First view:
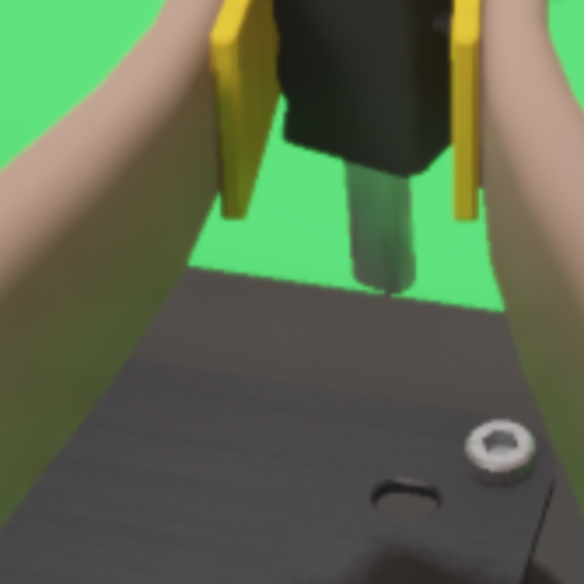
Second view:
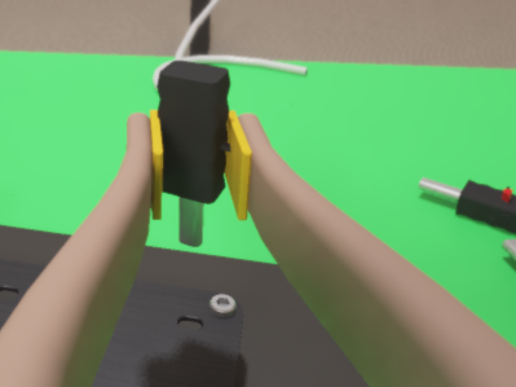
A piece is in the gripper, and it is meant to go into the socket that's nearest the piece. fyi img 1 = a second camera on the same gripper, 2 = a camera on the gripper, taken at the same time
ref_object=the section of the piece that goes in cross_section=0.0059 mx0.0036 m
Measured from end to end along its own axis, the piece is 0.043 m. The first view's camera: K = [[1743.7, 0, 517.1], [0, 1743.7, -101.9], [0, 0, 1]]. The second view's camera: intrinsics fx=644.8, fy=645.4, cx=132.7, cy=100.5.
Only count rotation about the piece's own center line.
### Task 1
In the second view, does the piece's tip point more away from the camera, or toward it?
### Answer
away
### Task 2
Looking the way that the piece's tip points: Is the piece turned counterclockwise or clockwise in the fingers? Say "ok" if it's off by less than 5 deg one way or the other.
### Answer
clockwise
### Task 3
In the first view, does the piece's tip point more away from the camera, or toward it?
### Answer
away
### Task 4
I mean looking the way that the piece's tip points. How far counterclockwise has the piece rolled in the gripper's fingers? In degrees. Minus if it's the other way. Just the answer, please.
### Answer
-28
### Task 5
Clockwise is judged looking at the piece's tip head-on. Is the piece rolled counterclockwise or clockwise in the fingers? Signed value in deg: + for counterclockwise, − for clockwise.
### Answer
28
